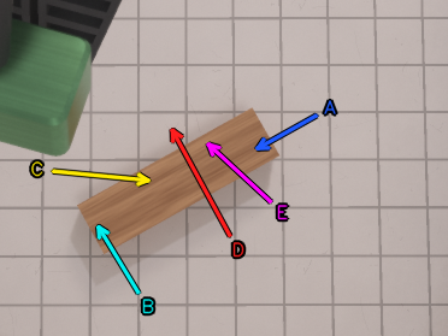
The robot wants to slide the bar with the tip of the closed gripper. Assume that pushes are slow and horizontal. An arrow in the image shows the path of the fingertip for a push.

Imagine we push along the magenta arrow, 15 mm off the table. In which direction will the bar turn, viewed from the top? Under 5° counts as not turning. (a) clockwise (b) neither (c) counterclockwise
c
